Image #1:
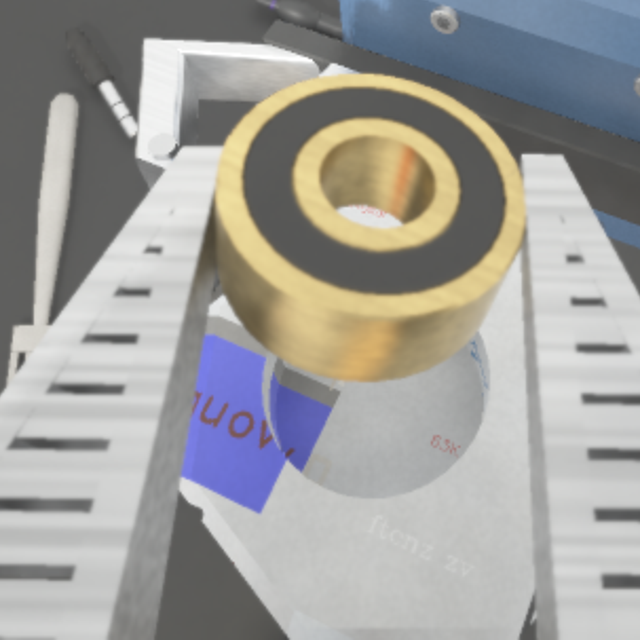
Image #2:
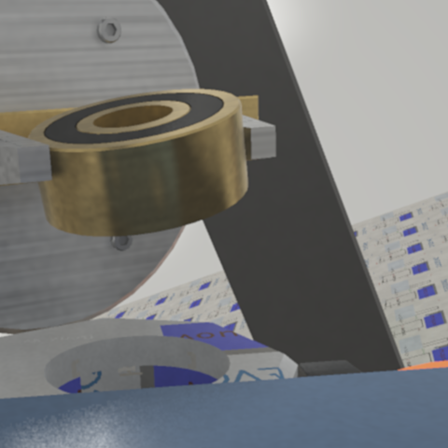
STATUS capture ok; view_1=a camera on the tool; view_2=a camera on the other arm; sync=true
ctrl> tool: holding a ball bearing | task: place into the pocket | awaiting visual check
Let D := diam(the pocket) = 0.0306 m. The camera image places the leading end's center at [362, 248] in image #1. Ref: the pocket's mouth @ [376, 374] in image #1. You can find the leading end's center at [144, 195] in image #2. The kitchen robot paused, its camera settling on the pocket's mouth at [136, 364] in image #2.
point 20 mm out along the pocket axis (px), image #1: [369, 319]
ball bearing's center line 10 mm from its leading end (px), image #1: [375, 191]
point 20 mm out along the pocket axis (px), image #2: [129, 244]
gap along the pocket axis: 28.0 mm
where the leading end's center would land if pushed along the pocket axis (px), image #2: [154, 372]
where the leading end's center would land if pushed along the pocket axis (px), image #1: [373, 338]
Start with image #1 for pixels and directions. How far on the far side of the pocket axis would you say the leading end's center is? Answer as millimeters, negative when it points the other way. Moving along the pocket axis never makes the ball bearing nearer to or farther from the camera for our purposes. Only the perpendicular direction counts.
+5.0
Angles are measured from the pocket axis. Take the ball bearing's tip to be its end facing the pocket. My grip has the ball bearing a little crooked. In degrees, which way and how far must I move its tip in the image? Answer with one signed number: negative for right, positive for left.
-12°
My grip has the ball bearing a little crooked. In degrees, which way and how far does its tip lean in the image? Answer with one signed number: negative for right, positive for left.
12°
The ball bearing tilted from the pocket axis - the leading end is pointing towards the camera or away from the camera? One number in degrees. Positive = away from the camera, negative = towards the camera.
-7
